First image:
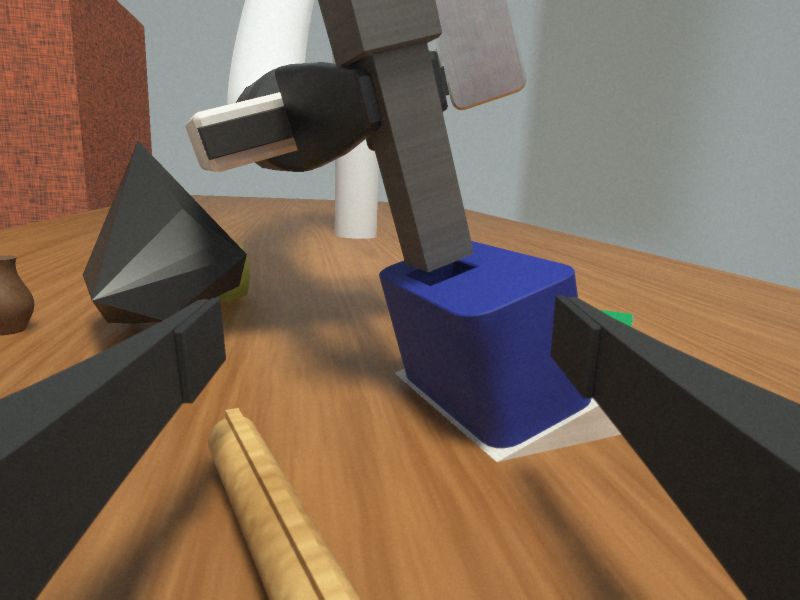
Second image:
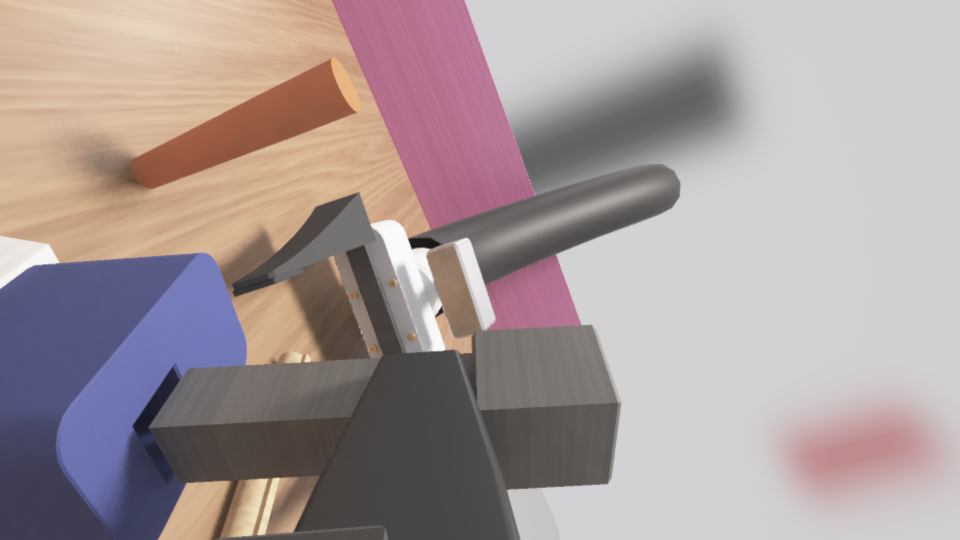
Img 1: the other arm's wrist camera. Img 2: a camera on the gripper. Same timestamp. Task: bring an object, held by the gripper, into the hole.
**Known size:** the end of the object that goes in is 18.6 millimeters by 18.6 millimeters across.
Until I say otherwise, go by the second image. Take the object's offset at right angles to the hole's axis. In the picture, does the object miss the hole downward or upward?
It misses downward in the picture.

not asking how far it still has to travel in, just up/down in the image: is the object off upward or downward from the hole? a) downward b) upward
a

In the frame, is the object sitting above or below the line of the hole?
Below

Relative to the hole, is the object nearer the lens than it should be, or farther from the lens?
Nearer
